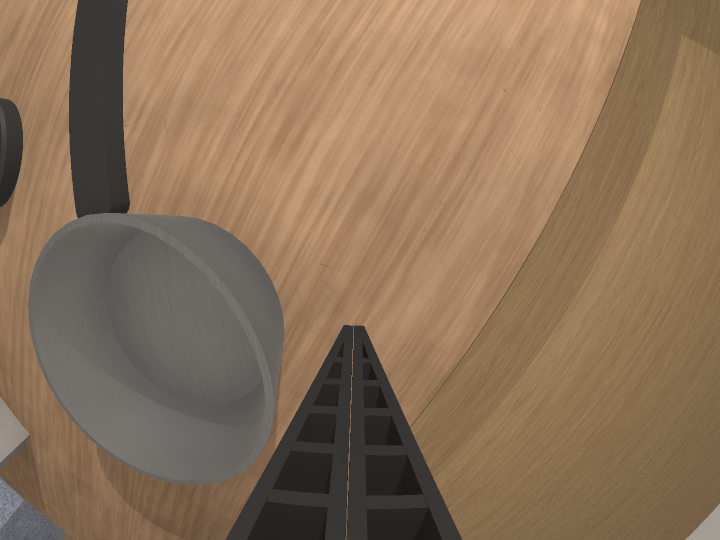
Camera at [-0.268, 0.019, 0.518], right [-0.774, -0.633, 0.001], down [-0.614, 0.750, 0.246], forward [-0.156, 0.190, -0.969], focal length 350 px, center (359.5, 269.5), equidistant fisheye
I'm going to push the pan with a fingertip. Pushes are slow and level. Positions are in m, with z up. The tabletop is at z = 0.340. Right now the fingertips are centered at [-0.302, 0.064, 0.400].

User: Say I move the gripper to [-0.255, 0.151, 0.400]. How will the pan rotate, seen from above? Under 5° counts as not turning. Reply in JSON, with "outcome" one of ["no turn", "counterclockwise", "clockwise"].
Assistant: {"outcome": "clockwise"}

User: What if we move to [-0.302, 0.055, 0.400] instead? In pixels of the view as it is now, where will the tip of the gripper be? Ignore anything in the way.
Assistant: [370, 321]

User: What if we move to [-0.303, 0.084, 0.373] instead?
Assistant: [328, 345]

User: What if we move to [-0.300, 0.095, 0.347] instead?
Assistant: [315, 334]

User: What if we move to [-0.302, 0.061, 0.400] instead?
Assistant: [359, 333]

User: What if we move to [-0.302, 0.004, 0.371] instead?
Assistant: [443, 207]

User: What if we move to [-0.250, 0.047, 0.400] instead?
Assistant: [268, 215]

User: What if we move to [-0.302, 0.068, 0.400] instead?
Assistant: [346, 347]
